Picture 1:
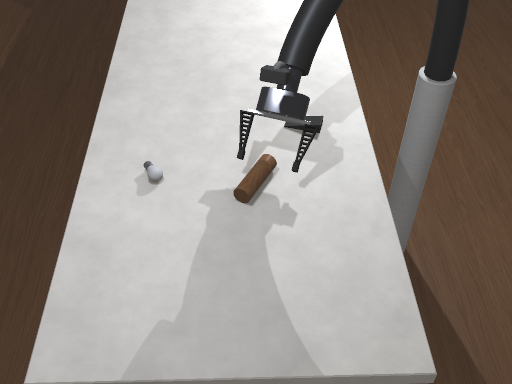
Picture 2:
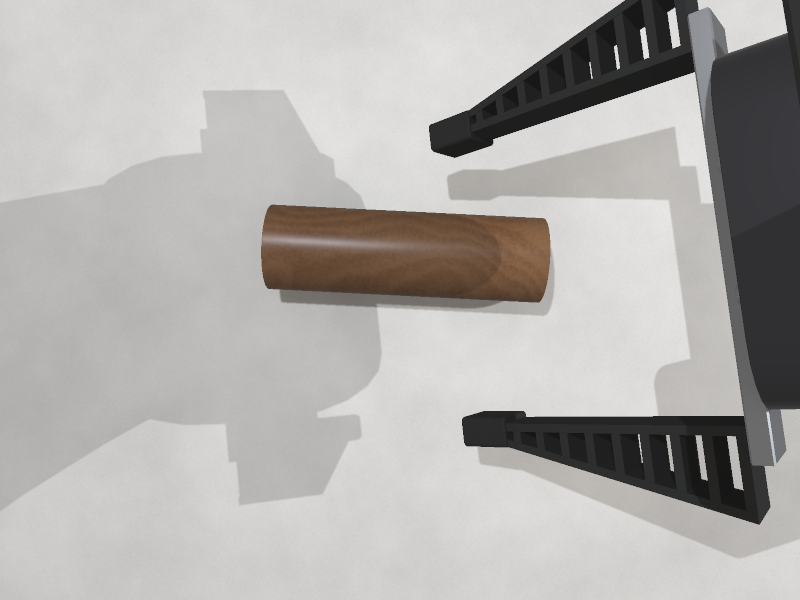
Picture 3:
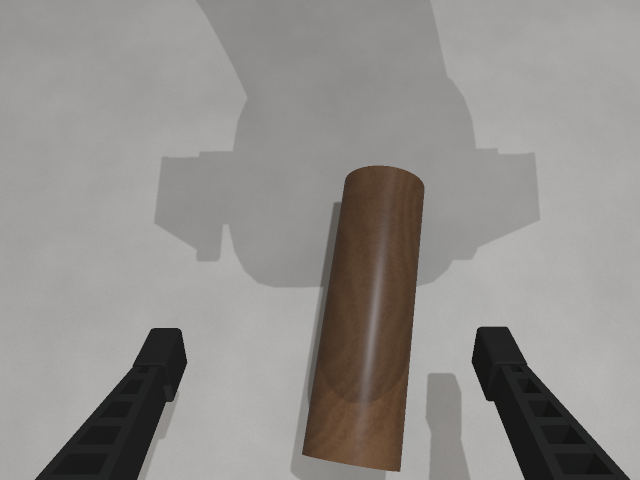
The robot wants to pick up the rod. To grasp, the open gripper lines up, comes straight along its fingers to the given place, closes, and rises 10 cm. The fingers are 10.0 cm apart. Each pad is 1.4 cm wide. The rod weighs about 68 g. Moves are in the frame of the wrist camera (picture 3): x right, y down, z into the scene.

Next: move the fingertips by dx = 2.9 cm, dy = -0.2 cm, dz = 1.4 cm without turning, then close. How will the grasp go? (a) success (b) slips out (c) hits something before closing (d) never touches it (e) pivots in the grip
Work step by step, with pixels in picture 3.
Open fingertips: (271, 331) and (538, 330)
Their height above the table: 2.8 cm
Way in: clear.
The fingers overlap it by 2.0 cm from their tips.
Width at the pads: 3.3 cm
Once gripped, the pads press on it about 15° from head-on.
Weight: about 68 g
Center of mass: (369, 309)
The pads can hold that.
Answer: a
